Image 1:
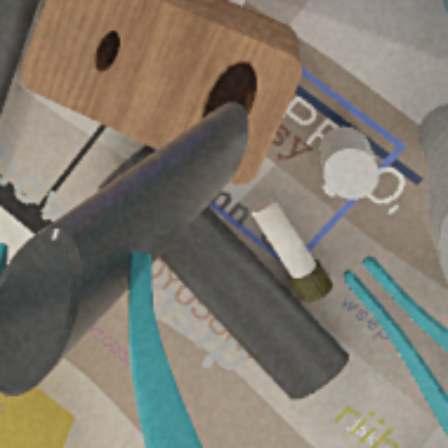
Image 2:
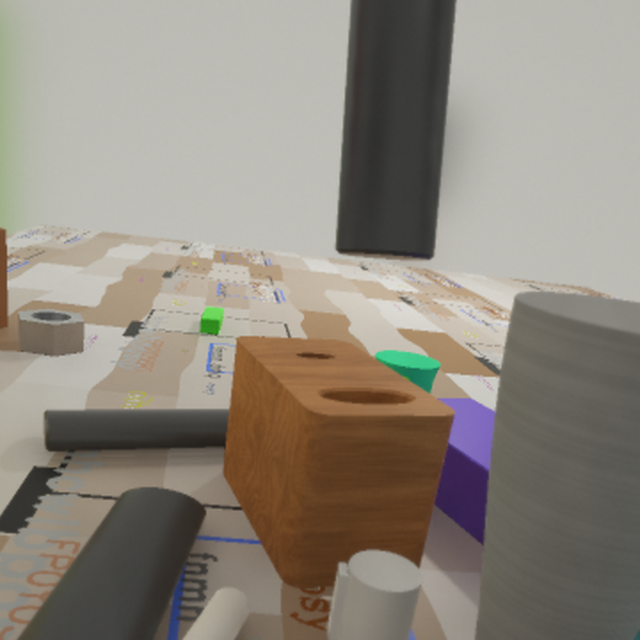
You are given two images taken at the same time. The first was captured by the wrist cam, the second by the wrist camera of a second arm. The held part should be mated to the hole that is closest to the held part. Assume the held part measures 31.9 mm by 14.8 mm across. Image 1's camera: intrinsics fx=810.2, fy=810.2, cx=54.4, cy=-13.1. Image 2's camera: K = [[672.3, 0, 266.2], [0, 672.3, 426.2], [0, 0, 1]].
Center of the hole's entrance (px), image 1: (229, 105)
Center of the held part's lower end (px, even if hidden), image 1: (218, 150)
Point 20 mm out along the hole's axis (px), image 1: (225, 121)
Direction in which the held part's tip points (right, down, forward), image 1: [0.44, -0.05, 0.90]
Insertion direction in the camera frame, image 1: [0.26, -0.12, 0.96]
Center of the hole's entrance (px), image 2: (367, 395)
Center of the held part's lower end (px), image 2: (385, 257)
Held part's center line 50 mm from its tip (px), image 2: (398, 76)
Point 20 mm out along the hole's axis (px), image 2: (378, 334)
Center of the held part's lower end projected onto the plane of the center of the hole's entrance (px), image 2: (361, 395)
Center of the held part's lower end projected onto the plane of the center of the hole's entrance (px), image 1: (226, 110)

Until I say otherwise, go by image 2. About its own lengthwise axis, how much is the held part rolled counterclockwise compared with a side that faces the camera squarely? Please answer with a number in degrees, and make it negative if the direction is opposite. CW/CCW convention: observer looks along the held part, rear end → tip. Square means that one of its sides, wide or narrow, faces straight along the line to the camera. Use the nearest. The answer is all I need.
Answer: 27

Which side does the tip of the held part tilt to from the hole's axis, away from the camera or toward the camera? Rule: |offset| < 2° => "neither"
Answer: Toward

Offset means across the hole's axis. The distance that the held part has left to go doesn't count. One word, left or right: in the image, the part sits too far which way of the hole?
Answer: left

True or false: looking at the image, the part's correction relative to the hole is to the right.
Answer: True

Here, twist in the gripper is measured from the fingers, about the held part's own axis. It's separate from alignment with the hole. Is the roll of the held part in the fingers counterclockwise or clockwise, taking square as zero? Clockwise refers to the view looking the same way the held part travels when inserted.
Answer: Clockwise

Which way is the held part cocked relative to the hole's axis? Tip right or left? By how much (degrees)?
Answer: Right, 6°

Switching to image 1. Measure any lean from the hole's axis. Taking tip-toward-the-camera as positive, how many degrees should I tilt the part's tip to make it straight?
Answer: 2 degrees

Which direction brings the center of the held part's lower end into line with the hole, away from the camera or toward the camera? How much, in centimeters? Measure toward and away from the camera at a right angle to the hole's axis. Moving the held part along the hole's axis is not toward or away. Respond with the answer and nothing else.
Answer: Toward, 0.22 cm

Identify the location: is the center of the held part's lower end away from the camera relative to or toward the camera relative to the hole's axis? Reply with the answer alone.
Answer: Away
